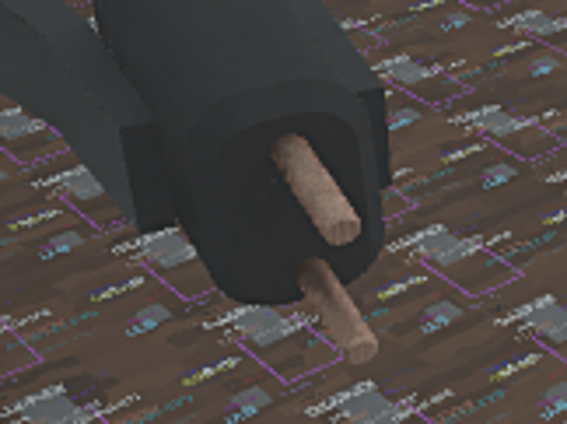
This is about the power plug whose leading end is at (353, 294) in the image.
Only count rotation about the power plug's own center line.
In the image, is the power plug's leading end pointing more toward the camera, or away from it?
Toward
